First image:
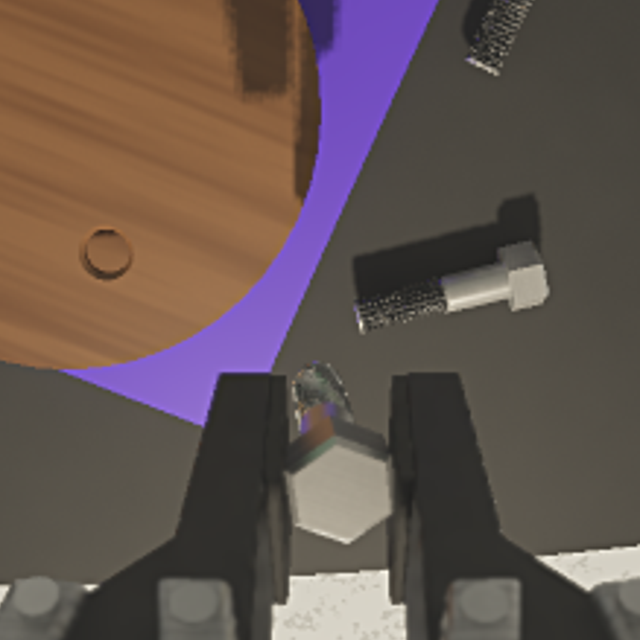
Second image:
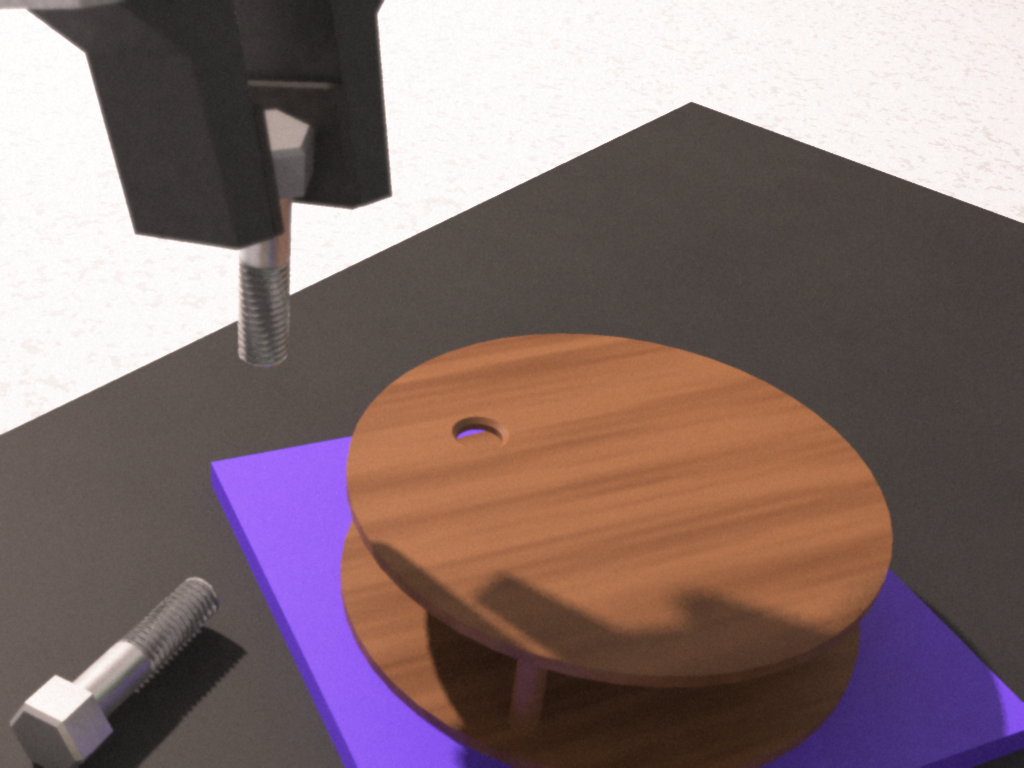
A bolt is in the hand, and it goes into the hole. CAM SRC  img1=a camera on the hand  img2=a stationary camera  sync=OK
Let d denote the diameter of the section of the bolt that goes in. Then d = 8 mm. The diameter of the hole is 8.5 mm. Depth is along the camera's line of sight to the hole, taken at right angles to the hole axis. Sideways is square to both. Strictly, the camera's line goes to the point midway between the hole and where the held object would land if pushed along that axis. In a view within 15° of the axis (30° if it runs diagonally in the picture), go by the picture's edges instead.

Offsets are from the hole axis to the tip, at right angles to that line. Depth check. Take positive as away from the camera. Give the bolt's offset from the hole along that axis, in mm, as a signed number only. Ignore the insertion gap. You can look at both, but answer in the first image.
+0.9
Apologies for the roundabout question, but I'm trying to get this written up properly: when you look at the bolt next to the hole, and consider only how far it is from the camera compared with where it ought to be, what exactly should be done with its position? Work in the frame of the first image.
Move it closer to the camera
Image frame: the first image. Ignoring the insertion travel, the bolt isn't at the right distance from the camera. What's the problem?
It's too far from the camera.
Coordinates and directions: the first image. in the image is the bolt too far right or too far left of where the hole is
too far right
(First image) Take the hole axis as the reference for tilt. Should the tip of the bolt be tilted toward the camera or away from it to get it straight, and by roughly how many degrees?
Toward the camera, 5°
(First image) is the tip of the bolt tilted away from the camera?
yes
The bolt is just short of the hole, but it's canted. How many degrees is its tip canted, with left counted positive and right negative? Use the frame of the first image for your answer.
+2°
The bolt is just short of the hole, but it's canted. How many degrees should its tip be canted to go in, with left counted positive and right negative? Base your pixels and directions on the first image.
-2°
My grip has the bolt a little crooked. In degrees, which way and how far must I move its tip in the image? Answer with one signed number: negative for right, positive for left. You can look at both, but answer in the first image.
-2°
